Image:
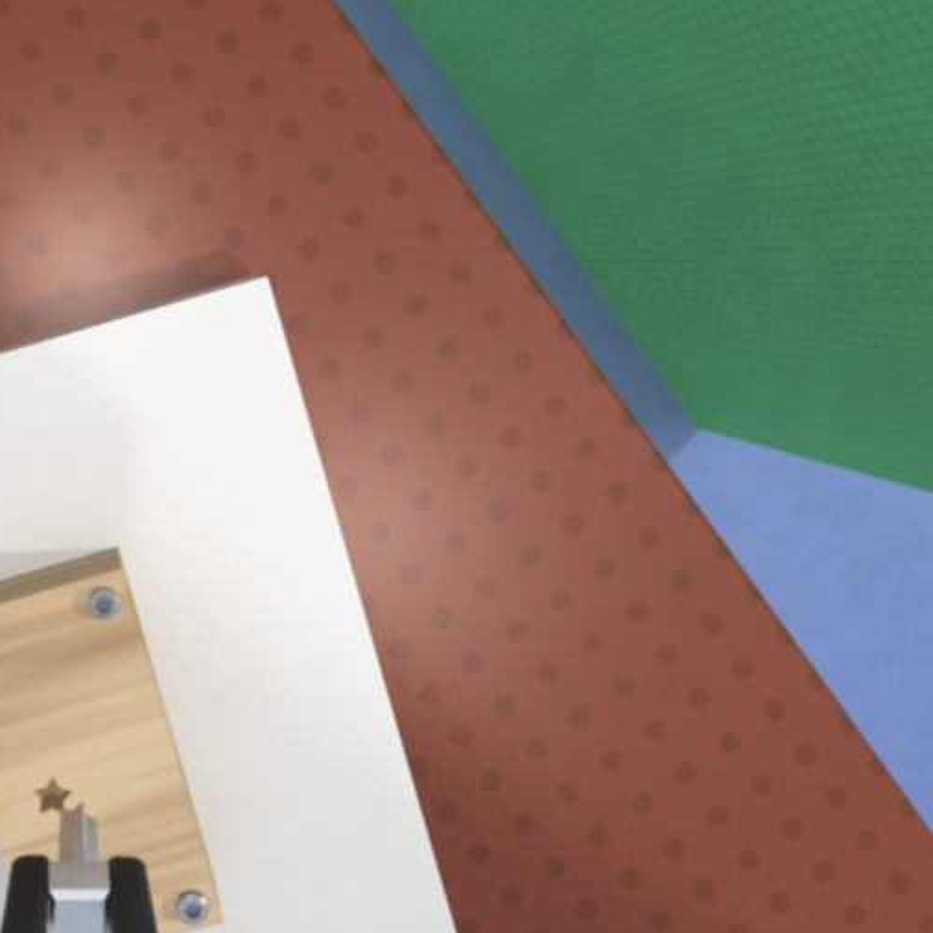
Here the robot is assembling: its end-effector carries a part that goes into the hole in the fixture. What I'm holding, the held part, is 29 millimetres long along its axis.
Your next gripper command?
Twist the part 17 degrees anticlockwise, as seen from its back end. Move the part 4.9 mm to the left and 6.3 mm further from the camera. Then guide it straight in.
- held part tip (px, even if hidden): [75, 818]
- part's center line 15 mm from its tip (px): [77, 869]
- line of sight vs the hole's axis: 29 degrees
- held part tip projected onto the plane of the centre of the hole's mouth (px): [76, 768]
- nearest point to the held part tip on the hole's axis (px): [49, 850]
